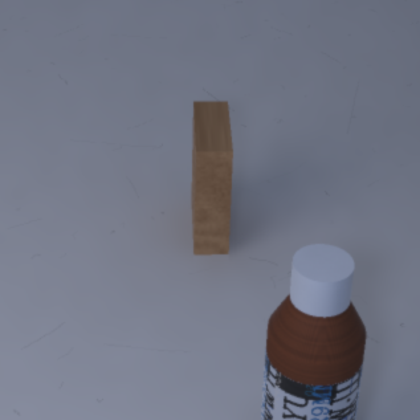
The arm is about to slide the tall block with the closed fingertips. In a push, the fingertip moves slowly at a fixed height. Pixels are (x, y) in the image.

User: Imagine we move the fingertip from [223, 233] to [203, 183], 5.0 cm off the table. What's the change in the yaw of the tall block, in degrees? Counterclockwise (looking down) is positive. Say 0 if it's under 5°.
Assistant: -11
